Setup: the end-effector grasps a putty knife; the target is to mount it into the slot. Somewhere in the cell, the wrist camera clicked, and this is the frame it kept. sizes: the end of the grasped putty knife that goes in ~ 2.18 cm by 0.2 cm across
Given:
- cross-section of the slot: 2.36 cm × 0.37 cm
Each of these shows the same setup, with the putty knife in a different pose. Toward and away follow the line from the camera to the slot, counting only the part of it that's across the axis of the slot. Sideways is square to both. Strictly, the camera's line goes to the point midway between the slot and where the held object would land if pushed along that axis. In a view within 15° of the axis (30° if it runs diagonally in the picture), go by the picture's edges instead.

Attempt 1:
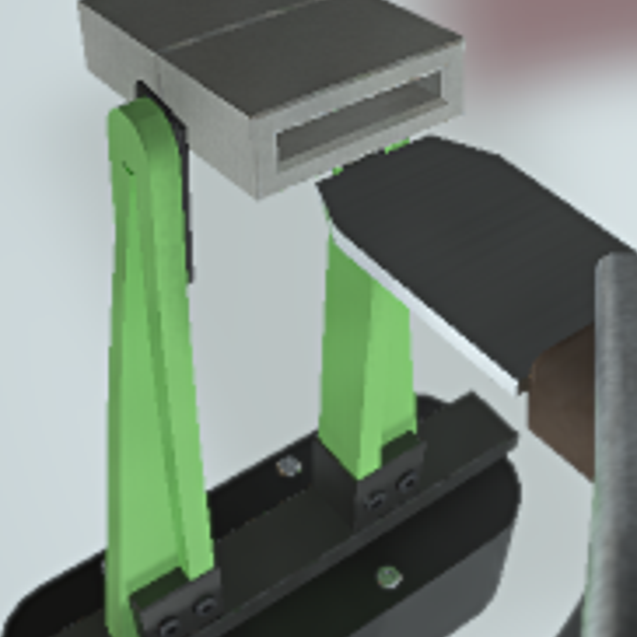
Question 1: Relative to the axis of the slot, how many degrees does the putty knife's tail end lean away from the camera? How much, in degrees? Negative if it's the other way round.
4
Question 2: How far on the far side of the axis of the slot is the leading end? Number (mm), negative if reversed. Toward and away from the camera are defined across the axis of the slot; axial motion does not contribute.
-4.3
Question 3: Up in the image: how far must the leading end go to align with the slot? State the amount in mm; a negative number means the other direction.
3.8
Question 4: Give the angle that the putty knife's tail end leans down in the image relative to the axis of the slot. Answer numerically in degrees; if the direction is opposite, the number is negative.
4
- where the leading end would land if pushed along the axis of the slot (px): (326, 130)
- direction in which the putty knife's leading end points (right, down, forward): [-0.71, -0.52, 0.47]
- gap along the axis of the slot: 9.0 mm

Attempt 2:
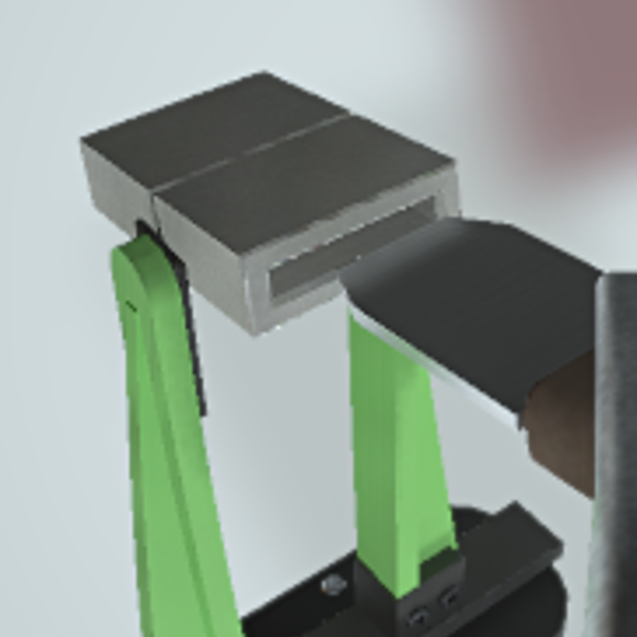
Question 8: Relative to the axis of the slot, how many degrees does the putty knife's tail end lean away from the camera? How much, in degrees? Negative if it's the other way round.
-2
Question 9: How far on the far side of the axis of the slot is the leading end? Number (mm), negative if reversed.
1.4
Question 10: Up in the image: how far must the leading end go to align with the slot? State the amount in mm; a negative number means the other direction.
-2.0
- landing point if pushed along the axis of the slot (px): (377, 236)
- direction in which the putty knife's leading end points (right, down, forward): [-0.69, -0.35, 0.63]
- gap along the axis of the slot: 3.1 mm

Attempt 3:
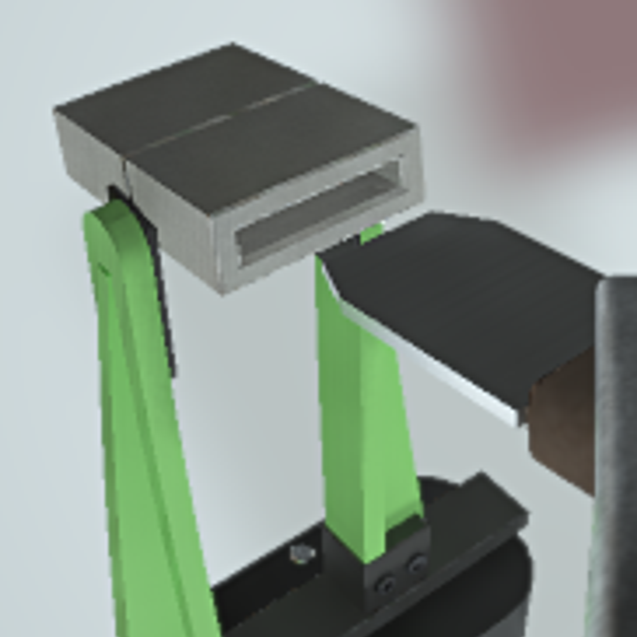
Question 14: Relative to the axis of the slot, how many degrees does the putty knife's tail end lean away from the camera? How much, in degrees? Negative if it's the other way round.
0
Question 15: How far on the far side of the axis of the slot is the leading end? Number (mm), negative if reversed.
0.0
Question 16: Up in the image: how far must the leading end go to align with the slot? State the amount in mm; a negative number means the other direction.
0.0
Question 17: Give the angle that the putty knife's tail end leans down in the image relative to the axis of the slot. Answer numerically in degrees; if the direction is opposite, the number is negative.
0
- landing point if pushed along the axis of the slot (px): (325, 209)
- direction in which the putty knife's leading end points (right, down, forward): [-0.73, -0.37, 0.58]
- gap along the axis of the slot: 10.3 mm

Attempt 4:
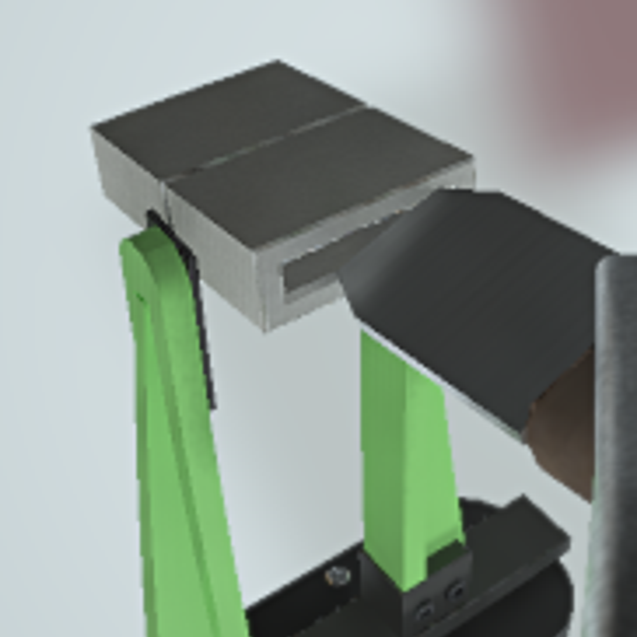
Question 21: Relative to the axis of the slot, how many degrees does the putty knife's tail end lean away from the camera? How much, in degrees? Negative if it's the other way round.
0
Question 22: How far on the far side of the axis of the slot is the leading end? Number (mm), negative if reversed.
0.3
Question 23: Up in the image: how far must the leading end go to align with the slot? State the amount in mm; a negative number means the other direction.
-1.9
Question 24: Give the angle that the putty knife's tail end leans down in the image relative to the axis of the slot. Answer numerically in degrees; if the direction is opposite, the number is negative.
0
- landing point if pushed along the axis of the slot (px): (385, 229)
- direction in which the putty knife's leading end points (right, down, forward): [-0.70, -0.38, 0.60]
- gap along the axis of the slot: 0.7 mm

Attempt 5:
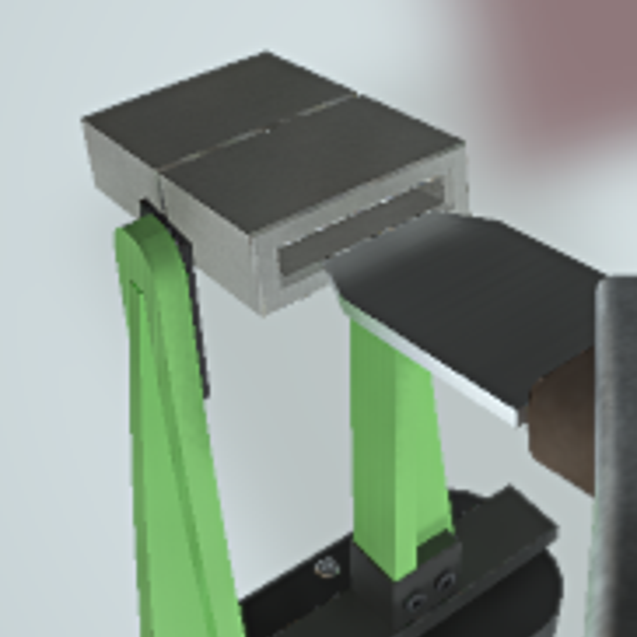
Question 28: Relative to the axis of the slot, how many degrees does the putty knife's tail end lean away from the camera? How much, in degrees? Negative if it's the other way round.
0
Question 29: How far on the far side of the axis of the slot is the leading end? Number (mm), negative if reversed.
-0.5
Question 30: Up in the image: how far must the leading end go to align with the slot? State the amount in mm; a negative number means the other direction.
0.5
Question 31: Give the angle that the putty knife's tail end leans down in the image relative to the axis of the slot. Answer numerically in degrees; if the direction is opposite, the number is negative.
0
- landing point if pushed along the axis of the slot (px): (363, 229)
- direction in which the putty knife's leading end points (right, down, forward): [-0.72, -0.37, 0.58]
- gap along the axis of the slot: 3.0 mm
